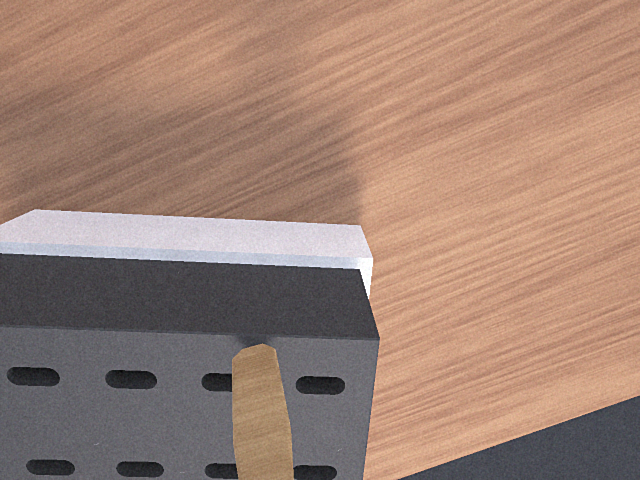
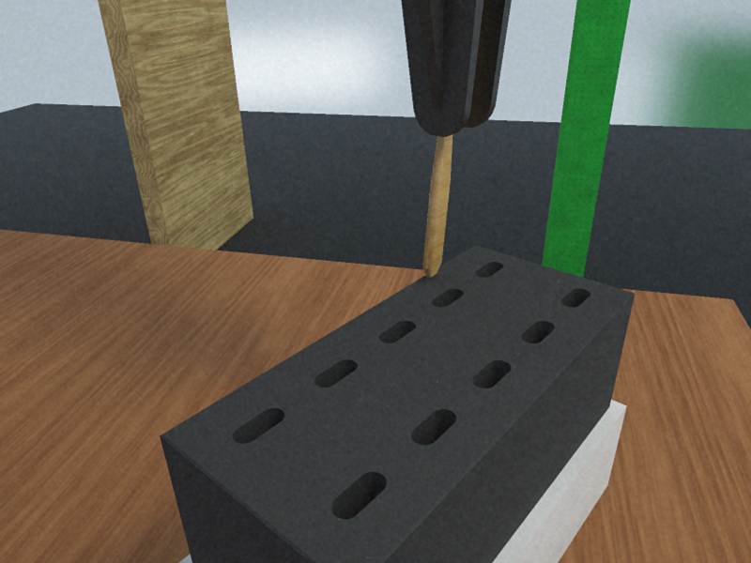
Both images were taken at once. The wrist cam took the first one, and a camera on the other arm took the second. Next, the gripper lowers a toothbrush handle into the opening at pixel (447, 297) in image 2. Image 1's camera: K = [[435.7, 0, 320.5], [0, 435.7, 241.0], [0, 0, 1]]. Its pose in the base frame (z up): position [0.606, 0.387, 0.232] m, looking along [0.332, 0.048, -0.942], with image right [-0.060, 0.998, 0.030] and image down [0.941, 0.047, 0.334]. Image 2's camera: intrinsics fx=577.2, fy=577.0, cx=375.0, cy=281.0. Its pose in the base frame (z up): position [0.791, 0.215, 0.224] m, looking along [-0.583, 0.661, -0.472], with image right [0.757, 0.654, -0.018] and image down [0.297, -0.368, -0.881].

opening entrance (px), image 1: (226, 382)
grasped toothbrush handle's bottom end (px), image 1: (253, 349)
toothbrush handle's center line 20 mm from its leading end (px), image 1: (257, 392)
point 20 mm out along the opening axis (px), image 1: (213, 431)
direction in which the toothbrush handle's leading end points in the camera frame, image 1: [-0.20, -0.30, 0.93]
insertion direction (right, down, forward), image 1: [-0.03, -0.33, 0.94]
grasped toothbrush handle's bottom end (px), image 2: (431, 274)
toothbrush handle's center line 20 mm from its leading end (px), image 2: (436, 223)
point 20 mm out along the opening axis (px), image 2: (450, 247)
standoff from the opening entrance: 1.8 mm
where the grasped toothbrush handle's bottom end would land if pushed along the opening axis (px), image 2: (431, 278)
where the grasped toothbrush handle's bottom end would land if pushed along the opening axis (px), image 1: (254, 346)
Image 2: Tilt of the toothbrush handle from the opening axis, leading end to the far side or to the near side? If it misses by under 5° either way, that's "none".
near side
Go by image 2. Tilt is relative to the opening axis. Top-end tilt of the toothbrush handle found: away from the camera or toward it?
The top end is tilted 9.3° away from the camera.
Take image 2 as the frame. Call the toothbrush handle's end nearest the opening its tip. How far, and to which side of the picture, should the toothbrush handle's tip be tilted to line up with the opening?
3.6° to the right
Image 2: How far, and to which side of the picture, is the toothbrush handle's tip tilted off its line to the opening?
3.6° to the left
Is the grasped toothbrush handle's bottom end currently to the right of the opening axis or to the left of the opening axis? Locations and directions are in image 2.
left
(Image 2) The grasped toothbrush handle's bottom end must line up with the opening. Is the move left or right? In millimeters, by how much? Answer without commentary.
6.3 mm right
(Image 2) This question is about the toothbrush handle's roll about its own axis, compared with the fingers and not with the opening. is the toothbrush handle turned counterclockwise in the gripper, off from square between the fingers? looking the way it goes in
yes
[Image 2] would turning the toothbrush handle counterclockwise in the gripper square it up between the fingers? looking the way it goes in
no
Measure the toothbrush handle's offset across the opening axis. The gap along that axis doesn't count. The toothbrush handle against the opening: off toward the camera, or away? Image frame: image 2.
away
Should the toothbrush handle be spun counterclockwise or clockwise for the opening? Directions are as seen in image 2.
Clockwise
